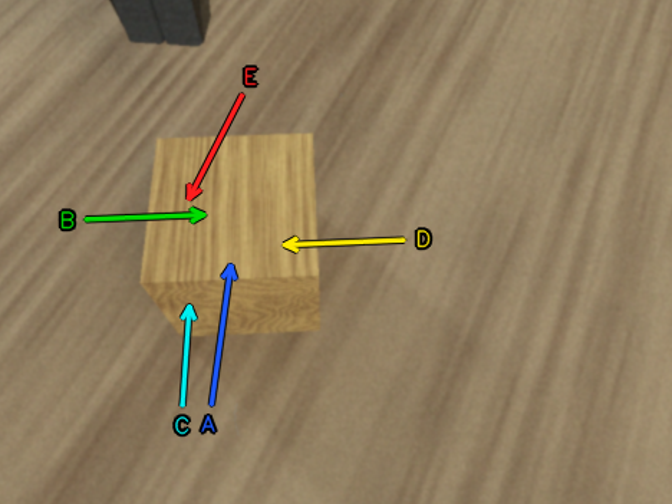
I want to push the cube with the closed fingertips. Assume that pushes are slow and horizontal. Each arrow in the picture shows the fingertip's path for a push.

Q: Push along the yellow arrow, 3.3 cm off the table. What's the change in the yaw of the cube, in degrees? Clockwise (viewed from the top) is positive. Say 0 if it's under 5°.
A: 13

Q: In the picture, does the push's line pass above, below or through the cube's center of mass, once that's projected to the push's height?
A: Below it

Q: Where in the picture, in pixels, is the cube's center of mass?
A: [243, 240]

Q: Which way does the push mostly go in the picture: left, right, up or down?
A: left

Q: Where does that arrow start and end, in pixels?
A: From [403, 240] to [284, 244]
